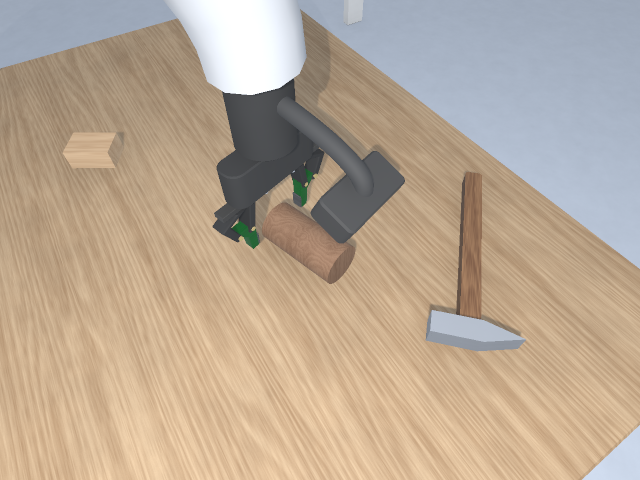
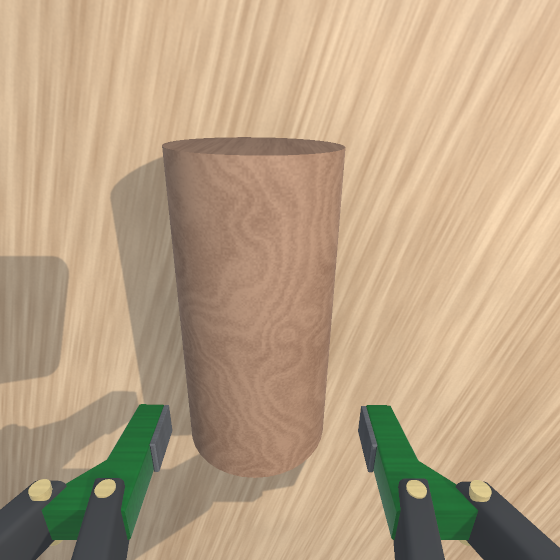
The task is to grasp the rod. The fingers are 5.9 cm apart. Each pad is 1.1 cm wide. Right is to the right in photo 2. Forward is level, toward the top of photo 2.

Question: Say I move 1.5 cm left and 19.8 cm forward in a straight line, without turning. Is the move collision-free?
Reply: Yes.
